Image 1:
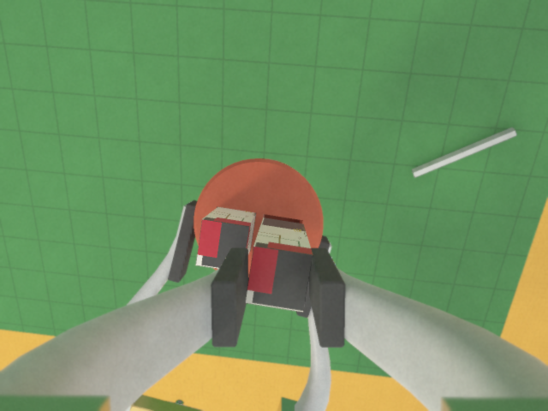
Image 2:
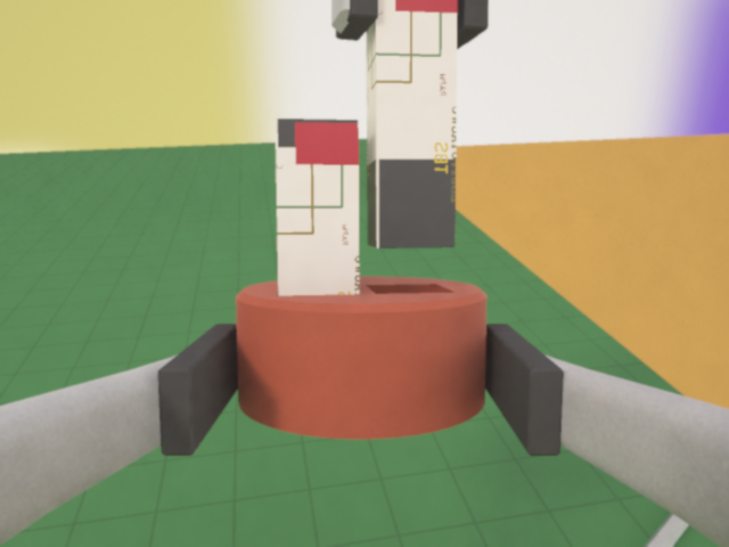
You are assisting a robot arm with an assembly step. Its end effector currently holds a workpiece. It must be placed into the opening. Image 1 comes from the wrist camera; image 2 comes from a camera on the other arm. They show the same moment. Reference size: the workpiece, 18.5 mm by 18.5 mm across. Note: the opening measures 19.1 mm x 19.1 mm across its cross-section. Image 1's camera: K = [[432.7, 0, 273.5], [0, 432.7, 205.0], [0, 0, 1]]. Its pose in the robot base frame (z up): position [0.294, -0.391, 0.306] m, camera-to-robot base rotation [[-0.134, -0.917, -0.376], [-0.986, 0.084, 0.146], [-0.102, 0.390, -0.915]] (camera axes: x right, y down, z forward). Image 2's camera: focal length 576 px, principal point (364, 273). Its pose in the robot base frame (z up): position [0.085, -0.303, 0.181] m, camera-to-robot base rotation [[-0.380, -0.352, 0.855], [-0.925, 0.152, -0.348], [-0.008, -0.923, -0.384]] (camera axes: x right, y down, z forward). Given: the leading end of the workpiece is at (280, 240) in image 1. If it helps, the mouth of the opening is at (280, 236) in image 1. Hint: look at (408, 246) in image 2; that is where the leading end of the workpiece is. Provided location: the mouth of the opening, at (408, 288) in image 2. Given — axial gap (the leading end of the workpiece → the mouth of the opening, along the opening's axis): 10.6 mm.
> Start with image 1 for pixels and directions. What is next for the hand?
It's lined up and straight, so push it straight in.

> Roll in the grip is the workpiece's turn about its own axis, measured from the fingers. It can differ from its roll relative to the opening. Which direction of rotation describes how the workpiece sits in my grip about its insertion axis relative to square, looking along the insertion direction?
Clockwise

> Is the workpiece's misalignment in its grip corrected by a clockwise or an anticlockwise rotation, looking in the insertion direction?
Anticlockwise
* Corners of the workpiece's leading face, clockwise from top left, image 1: (263, 217), (303, 223), (297, 263), (257, 257)
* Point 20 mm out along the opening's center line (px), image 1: (279, 245)
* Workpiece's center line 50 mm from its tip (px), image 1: (279, 268)
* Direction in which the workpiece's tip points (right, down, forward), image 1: [0.02, -0.11, 0.99]
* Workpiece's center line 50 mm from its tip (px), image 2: (408, 37)
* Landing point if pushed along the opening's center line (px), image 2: (408, 288)
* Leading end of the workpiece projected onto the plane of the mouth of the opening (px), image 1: (280, 236)

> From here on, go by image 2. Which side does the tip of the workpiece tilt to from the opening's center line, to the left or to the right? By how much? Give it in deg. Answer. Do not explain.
0°

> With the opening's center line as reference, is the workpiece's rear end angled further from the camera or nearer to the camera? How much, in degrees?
0°

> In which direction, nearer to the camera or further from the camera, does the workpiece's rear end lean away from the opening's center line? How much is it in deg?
0°
